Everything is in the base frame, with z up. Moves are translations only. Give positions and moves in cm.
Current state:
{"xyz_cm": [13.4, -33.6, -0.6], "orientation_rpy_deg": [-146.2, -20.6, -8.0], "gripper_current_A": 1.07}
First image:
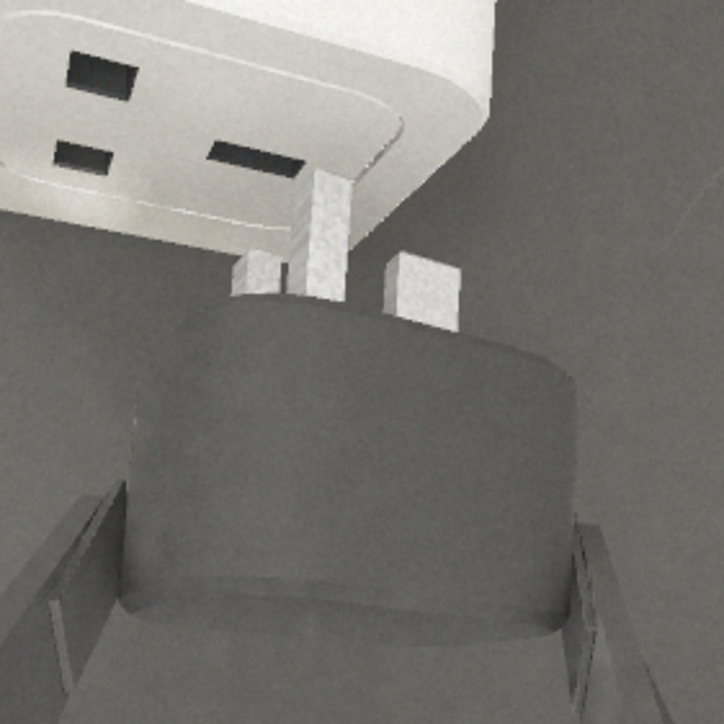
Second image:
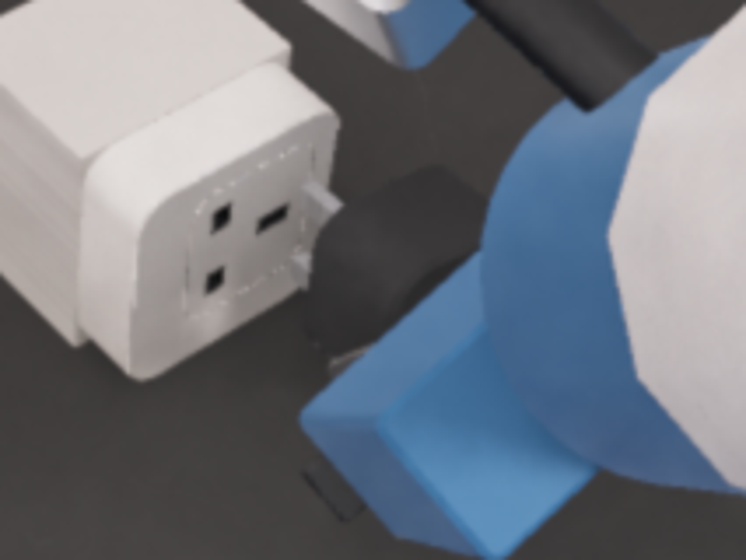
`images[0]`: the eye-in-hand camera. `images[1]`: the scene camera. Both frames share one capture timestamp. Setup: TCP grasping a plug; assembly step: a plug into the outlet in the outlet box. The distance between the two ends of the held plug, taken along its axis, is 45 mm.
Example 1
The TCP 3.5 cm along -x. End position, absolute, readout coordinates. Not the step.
[9.9, -33.6, -0.6]
